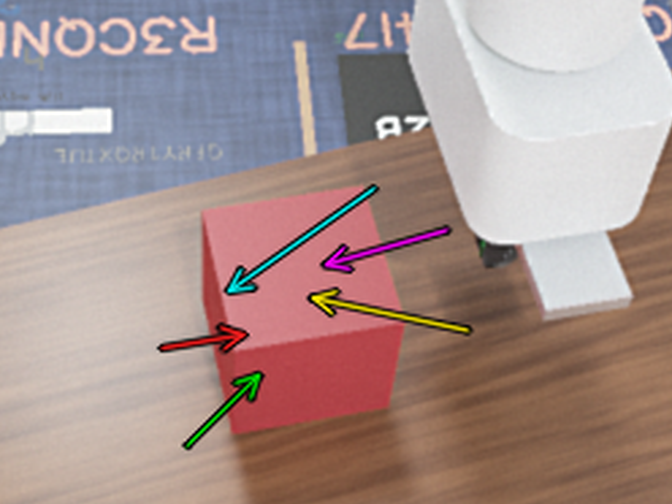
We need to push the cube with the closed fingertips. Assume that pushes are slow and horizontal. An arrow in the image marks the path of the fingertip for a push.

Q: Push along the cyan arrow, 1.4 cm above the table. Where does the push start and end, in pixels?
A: From [374, 188] to [229, 290]

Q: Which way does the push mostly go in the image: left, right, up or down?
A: left

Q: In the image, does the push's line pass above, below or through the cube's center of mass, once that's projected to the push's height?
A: Above it

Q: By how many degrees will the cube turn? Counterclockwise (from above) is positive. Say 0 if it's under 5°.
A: 41
